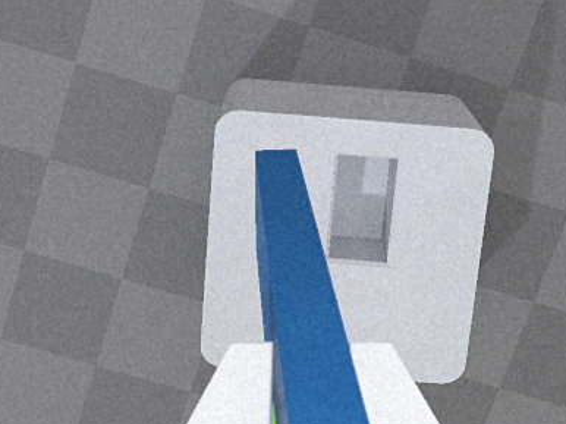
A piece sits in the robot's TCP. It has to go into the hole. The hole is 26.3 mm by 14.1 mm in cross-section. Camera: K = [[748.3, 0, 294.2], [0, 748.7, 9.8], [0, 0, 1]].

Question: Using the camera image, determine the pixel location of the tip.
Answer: (275, 197)
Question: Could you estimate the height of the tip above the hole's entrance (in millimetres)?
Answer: 26.5 mm
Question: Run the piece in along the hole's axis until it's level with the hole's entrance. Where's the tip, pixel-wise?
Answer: (278, 150)
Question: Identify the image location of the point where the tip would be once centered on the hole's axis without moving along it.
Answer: (375, 267)
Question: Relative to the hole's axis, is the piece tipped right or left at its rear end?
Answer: Right
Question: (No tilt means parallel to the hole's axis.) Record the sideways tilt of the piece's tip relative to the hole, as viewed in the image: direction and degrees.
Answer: Left, 5°
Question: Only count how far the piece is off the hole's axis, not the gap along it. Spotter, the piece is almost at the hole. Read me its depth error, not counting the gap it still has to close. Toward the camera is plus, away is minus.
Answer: +16.8 mm
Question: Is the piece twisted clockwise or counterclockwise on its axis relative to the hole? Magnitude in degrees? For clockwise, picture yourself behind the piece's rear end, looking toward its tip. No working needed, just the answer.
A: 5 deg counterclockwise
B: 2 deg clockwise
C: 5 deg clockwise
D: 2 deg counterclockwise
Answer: A
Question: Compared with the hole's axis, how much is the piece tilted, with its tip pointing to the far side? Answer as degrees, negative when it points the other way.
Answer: -1
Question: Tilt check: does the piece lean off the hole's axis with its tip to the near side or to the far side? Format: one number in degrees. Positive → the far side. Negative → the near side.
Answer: -1
